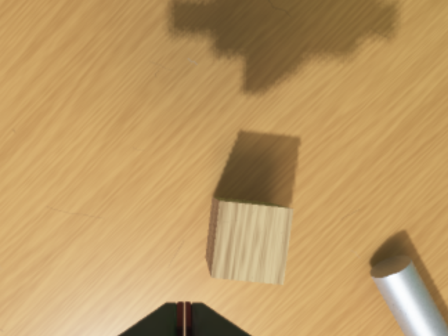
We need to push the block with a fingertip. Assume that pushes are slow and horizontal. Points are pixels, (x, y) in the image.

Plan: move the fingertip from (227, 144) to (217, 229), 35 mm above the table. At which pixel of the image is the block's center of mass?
(244, 236)

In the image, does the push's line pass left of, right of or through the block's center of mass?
Left of it

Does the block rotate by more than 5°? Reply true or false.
true
